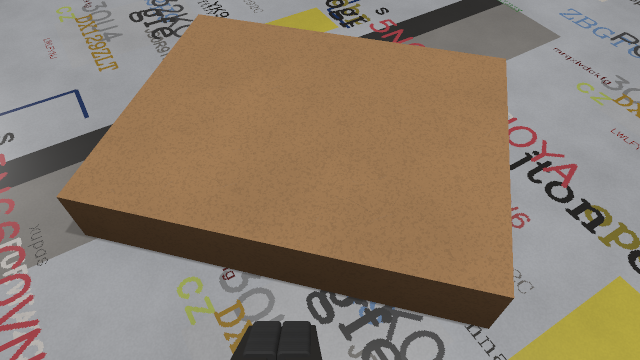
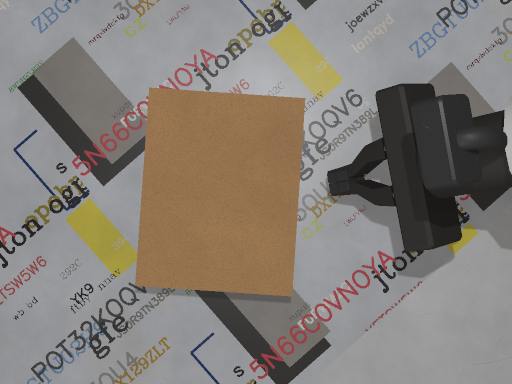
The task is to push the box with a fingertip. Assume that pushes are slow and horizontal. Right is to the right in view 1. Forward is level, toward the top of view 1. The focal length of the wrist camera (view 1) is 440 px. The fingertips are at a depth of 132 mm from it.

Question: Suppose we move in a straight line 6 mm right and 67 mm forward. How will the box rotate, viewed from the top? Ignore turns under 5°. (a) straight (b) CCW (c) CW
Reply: a
